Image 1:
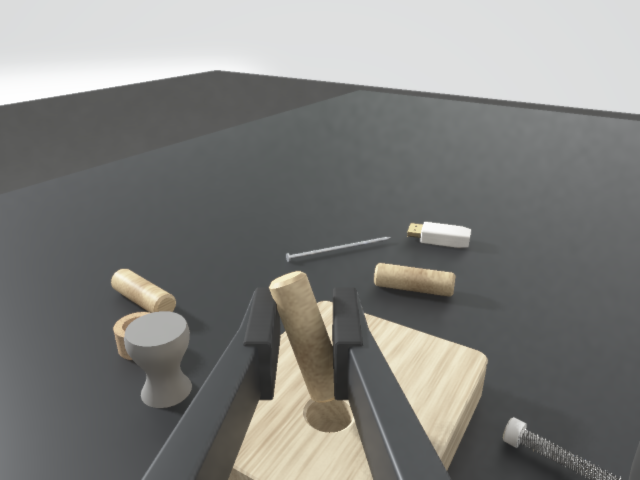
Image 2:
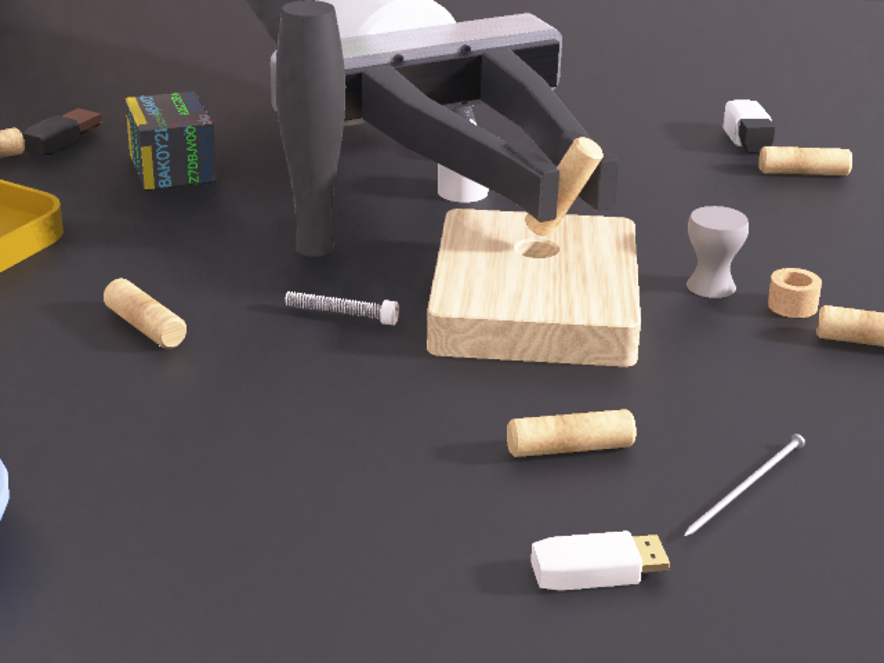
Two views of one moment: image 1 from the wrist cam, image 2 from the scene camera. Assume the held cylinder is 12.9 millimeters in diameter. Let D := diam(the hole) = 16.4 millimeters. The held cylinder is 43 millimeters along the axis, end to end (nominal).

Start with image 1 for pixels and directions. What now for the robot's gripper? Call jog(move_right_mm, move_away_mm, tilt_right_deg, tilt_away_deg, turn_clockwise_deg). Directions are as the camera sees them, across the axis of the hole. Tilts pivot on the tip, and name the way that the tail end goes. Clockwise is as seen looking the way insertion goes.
jog(0.0, 0.7, 20, -18, 0)

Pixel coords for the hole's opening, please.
(329, 412)

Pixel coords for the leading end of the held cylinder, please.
(329, 394)

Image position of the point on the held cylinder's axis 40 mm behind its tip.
(289, 285)

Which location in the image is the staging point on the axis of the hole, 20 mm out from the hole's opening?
(330, 366)

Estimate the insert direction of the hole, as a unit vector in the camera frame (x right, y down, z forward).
[0.00, 0.90, 0.44]

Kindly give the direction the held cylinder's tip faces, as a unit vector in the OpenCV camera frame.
[0.34, 0.93, 0.12]

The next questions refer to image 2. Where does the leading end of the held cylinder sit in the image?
(537, 228)

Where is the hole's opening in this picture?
(537, 248)

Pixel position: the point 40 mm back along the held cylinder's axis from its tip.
(586, 151)

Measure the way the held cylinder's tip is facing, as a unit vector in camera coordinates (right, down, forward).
[-0.46, 0.72, 0.53]

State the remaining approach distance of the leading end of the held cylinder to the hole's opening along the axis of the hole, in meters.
0.0087 m

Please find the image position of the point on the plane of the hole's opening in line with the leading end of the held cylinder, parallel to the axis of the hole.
(536, 247)

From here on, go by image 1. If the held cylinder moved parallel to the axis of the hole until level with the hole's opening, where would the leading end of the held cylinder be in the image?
(329, 413)

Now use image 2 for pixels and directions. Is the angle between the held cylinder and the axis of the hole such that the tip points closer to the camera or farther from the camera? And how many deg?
farther, 5°

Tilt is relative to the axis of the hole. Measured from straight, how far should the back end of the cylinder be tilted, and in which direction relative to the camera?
5°, away from the camera
